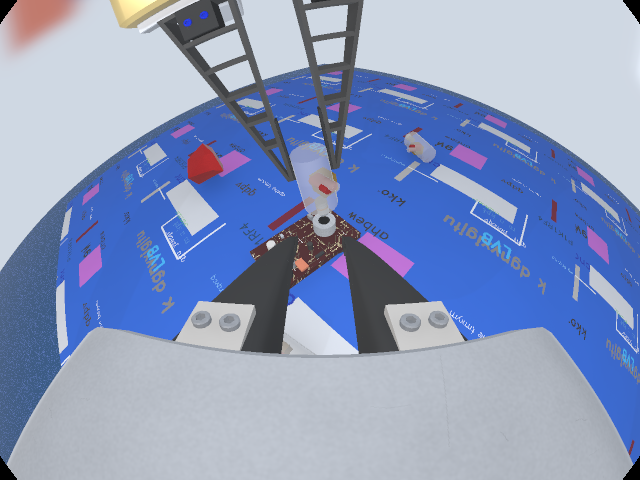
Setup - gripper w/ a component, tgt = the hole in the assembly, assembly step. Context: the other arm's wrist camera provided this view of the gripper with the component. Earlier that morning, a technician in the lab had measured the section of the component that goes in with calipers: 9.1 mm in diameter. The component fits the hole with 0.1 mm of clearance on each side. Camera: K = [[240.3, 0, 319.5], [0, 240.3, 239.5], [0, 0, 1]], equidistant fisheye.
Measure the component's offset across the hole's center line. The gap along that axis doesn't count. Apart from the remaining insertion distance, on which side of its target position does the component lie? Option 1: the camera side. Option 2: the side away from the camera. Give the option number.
1

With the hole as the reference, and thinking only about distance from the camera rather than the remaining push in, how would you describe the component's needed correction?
Further from the camera

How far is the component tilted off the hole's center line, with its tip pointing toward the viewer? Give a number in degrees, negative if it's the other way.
0

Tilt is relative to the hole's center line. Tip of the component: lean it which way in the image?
Left

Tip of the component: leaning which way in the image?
Right

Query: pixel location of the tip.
(323, 212)

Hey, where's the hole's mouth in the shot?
(324, 220)

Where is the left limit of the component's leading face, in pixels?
(318, 213)

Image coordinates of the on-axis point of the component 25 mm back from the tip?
(317, 187)

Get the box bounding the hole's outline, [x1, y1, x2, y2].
[318, 216, 329, 224]

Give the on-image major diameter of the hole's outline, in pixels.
11 px

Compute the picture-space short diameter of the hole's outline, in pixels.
8 px

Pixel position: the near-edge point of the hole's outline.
(324, 224)

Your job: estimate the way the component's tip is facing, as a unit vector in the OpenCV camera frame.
[0.19, 0.61, 0.77]

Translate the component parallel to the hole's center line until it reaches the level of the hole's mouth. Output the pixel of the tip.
(325, 231)
